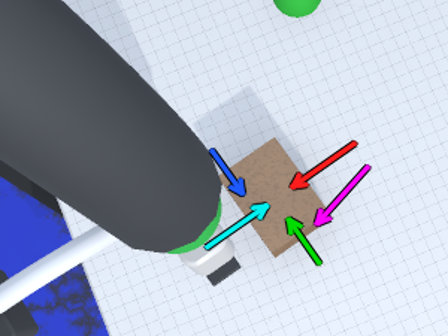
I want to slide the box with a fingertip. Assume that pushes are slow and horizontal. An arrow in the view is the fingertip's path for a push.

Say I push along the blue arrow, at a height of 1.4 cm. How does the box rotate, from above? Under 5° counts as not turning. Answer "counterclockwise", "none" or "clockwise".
counterclockwise
